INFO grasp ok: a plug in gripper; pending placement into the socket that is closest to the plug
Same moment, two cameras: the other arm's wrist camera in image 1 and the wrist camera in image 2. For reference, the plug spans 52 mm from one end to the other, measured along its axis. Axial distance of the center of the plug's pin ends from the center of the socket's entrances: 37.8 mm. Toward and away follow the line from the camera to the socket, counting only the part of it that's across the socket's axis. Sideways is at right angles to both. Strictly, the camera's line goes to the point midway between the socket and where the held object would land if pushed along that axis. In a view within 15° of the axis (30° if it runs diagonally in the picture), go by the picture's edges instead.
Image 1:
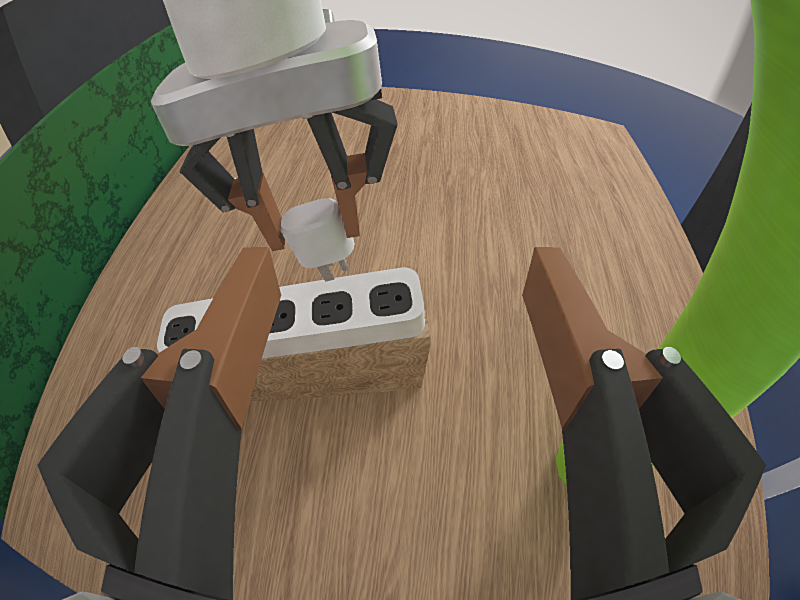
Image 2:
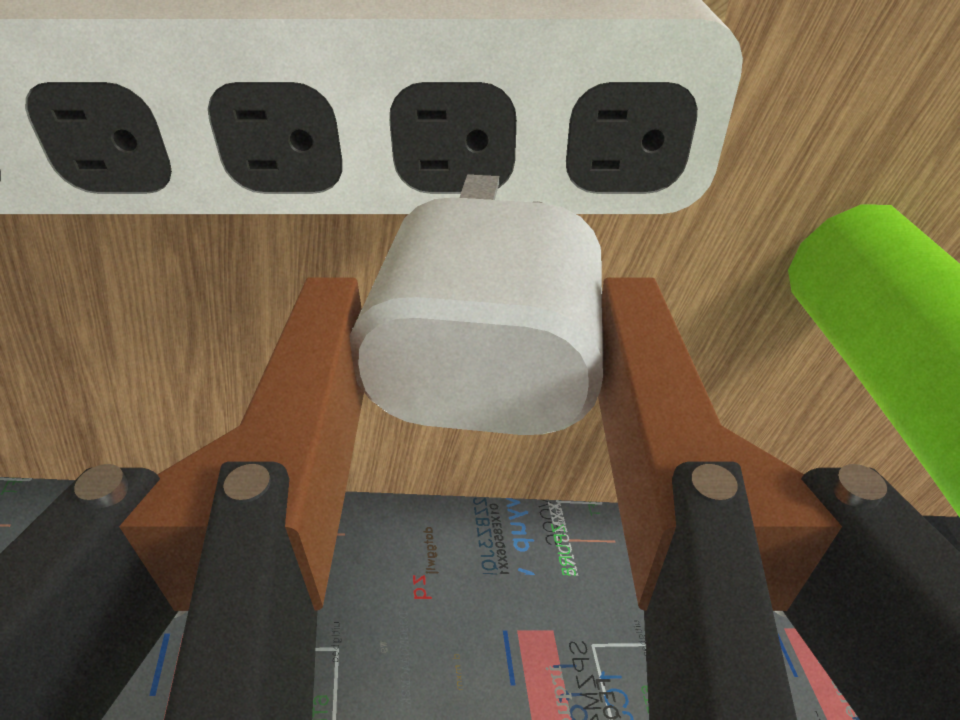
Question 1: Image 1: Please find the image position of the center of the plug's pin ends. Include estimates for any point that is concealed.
(337, 271)
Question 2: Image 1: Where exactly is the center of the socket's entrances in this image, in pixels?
(331, 307)
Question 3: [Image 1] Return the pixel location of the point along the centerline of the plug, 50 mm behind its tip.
(308, 216)
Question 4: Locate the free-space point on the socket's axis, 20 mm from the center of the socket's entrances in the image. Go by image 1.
(325, 292)
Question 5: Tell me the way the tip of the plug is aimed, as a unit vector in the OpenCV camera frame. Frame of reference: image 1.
[0.21, 0.57, 0.79]
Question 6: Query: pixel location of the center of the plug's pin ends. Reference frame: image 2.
(508, 209)
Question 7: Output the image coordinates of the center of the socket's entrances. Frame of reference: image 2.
(453, 141)
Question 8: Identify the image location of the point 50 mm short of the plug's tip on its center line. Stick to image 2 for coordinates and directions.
(474, 368)
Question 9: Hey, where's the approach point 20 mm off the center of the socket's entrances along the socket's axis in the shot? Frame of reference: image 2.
(450, 178)
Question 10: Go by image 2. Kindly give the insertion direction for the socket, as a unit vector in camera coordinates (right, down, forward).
[0.00, -0.67, 0.74]
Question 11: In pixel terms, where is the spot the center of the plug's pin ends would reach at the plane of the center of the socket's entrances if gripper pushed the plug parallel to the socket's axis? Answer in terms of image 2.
(503, 132)
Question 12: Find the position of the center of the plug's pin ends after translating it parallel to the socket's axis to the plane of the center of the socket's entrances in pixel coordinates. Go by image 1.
(348, 302)
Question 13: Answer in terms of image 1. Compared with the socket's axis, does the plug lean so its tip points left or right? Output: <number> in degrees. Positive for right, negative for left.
7
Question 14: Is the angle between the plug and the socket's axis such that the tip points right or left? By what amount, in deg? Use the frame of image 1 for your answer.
Right, 7°
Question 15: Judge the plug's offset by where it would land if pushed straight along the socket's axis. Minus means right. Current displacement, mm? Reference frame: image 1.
-12.5 mm
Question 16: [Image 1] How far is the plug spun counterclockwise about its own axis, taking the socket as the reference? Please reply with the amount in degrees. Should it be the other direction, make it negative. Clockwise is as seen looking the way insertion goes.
0
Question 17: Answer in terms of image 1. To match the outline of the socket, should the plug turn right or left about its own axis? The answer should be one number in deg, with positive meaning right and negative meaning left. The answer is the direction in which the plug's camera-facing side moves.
0
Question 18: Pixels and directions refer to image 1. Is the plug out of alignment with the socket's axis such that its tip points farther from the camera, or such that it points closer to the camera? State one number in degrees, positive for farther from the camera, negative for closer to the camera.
-4
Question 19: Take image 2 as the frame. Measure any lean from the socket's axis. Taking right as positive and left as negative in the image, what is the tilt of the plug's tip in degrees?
8°
